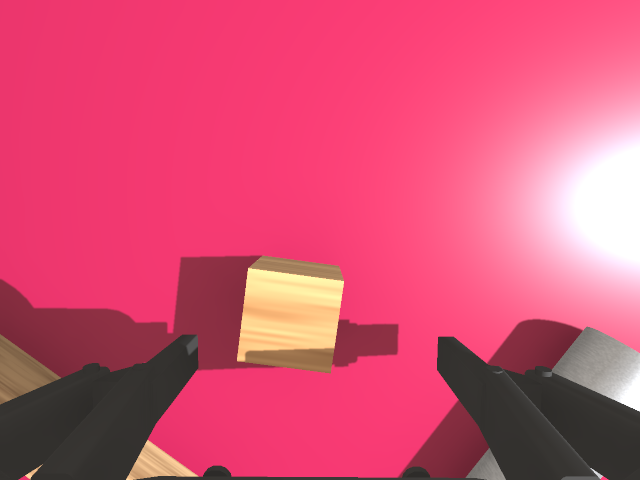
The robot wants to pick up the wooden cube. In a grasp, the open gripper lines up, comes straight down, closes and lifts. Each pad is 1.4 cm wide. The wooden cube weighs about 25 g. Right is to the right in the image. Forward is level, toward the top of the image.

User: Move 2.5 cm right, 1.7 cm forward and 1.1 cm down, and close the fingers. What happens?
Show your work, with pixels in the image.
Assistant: Open fingertips: (263, 305) and (488, 306)
Their height above the table: 0.8 cm
Way in: a finger hits the wooden cube at (252, 343).
Answer: A finger hits the wooden cube on the way in.

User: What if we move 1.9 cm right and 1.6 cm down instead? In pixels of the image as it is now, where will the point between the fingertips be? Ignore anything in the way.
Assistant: (358, 338)

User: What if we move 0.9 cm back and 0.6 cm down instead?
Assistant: (317, 368)

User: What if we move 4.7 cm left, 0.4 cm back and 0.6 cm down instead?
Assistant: (208, 356)
